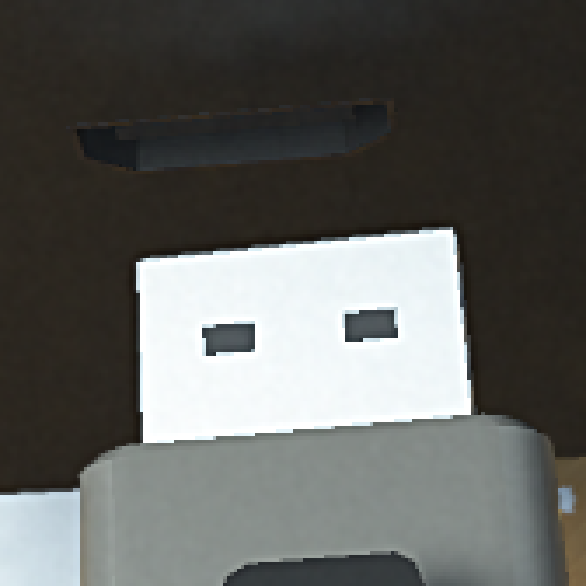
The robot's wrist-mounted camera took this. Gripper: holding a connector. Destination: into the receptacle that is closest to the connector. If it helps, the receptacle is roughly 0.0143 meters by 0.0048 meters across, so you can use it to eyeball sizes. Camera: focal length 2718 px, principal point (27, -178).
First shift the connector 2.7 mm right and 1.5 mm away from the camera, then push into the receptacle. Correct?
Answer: Not yet. That move goes the wrong way. Roll the connector 3.1 degrees clockwise, as seen from its rear end. Move the connector 2.7 mm left and 1.5 mm away from the camera. Then slide it straight in.
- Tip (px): (301, 260)
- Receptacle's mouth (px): (235, 138)
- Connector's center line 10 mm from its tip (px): (315, 478)
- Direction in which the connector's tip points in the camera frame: [-0.01, -0.84, 0.54]
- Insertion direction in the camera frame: [0.00, -0.83, 0.55]
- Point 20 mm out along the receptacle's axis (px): (255, 560)
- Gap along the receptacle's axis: 6.9 mm
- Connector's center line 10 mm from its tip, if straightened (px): (314, 476)
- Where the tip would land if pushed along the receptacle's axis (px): (293, 121)
